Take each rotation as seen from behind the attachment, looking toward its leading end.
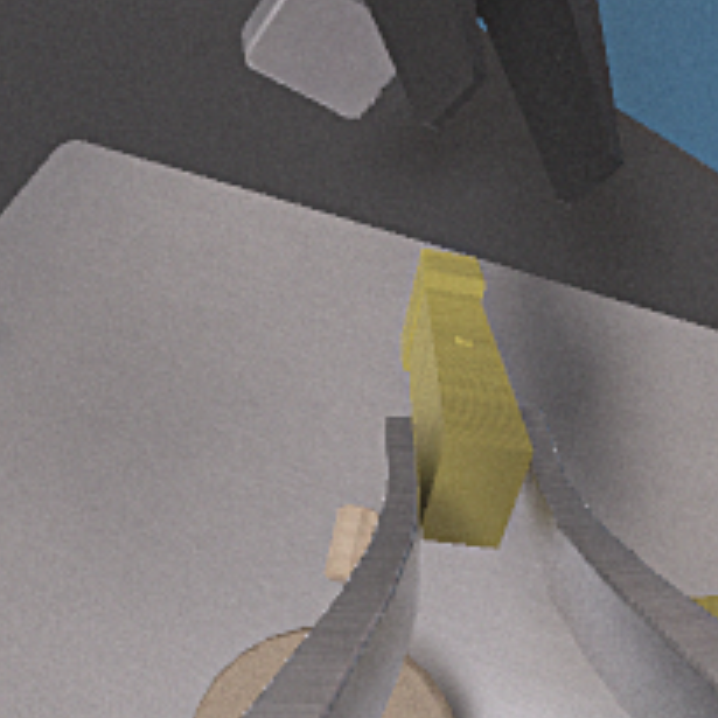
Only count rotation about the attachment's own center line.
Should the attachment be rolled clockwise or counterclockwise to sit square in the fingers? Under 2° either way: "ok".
counterclockwise
